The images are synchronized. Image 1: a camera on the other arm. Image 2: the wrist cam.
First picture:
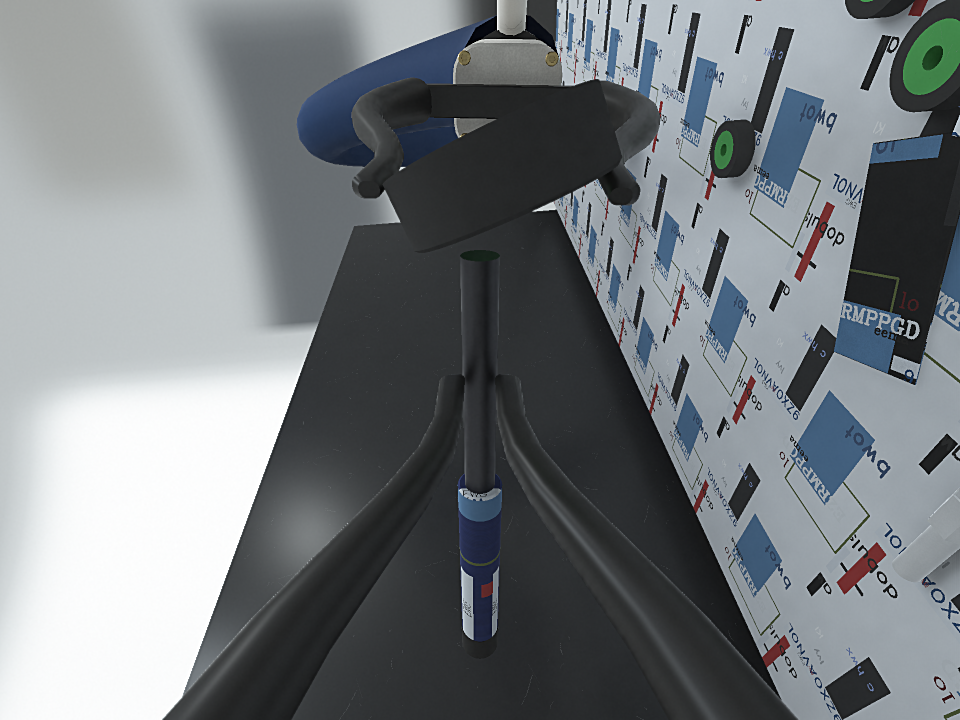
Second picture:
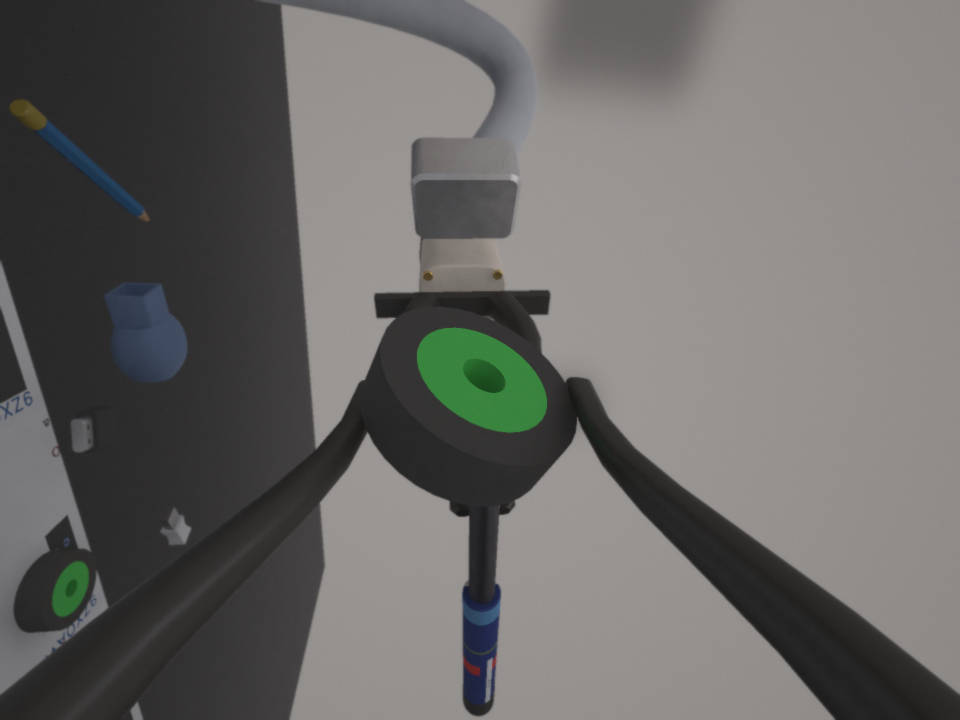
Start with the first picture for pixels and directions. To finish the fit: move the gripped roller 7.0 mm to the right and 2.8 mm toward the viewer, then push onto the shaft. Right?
Not yet. That move goes the wrong way. Tilt the gripped roller's rear end 23.7° to the right and 7.0° toward the viewer, pivoting on its leading end. Move the gripped roller 7.0 mm to the left and 2.8 mm toward the viewer. Then guide it straight on.
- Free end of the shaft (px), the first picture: [480, 255]
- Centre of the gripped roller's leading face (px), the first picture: [514, 208]
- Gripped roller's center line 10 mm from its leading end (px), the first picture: [495, 160]
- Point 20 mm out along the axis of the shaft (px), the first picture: [480, 153]
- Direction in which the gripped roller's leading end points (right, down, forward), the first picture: [0.40, 0.86, 0.33]
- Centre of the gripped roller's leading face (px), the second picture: [457, 419]
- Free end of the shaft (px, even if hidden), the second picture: [486, 440]
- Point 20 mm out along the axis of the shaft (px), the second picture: [488, 373]
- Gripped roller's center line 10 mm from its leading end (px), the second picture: [475, 390]
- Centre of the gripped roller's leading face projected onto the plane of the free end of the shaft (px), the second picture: [457, 448]
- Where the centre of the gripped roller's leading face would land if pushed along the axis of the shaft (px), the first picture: [512, 252]
